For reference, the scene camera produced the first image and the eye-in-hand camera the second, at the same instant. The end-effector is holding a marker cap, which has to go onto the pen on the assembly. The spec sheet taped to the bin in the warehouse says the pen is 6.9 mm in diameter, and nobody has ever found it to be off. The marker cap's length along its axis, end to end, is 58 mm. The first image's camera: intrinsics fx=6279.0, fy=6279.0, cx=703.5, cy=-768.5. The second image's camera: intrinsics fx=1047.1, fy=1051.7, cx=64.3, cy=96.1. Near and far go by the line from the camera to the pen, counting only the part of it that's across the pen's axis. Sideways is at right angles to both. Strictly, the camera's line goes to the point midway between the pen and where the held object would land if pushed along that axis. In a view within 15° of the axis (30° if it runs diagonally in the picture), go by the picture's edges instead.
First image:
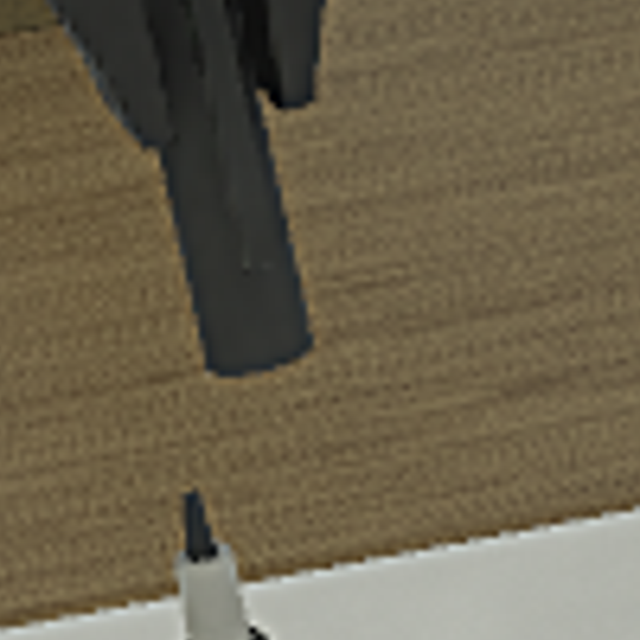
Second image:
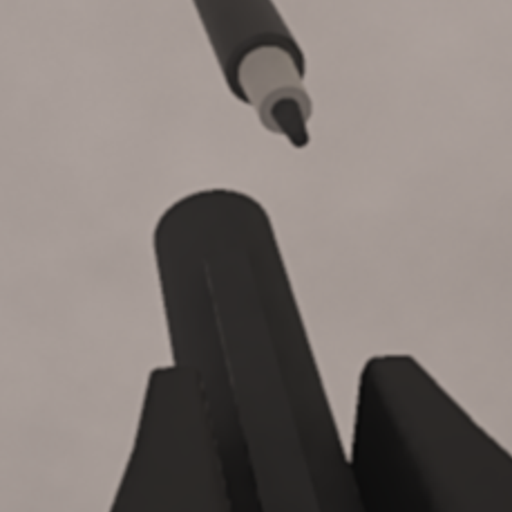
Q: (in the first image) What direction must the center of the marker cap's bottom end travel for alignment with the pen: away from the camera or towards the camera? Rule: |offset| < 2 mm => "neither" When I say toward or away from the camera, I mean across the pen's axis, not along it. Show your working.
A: The first image: leading end at (260, 358), pen at (190, 495)
The second image: leading end at (211, 234), pen at (300, 139)
Let g be the gap along the axis, d the offset away from the first image's camera, and s the offset to the right in the first image
s ≈ 10.4 mm
In the first image it looks 12.6 mm out along the axis: 0.92 g + 0.39 d = 12.6
In the second image it looks -12.2 mm across the axis (right is positive): -0.6 d - 0.8 s = -12.2
Solving: g = 11.0 mm, d = 6.5 mm
Answer: towards
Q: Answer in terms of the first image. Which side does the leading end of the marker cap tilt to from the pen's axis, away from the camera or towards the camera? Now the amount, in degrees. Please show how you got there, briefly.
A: If it were straight, the marker cap would be seen about 68° from end-on
It's seen about 74° from end-on
Its back end leans 74 - 68 = 6° away from the camera, so its leading end points towards the camera
Answer: 6° towards
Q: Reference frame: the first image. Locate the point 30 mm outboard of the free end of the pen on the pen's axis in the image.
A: (137, 238)
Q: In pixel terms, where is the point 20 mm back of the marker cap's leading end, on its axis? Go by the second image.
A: (248, 385)
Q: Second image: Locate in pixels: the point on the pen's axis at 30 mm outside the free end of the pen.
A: (385, 310)
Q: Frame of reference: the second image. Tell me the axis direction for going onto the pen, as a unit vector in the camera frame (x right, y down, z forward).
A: [-0.04, -0.44, 0.90]
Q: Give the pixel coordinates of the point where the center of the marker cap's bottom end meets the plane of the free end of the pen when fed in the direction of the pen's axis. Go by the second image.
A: (195, 179)
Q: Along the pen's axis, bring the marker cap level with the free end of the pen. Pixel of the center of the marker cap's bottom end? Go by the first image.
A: (279, 451)
